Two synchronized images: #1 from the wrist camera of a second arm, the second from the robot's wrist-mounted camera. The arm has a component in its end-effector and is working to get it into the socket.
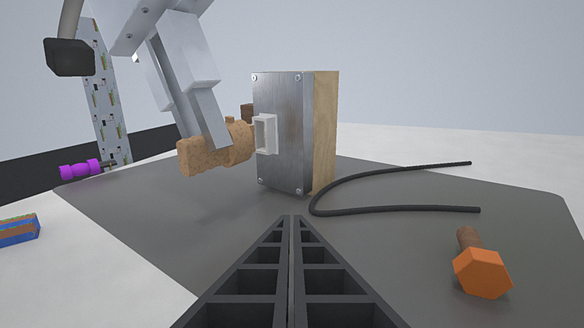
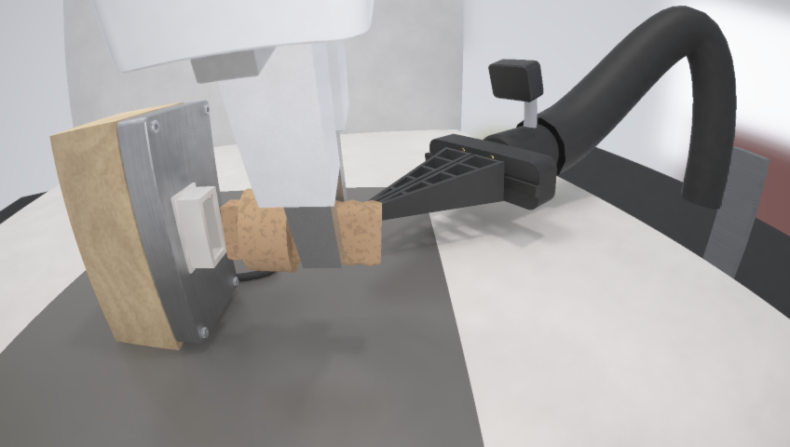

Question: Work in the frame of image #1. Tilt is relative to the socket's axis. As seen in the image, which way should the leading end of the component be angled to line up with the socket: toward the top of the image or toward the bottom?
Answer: bottom
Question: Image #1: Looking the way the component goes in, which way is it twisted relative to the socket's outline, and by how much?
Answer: Clockwise, 3°
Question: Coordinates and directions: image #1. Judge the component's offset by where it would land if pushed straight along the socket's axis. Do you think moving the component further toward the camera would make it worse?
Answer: No
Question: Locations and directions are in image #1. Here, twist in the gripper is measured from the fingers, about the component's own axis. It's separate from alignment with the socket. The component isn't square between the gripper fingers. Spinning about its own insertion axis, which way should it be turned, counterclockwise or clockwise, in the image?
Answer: counterclockwise
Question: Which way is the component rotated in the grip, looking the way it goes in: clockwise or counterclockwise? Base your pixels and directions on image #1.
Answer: clockwise
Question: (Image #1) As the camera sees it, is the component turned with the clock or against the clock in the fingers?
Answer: with
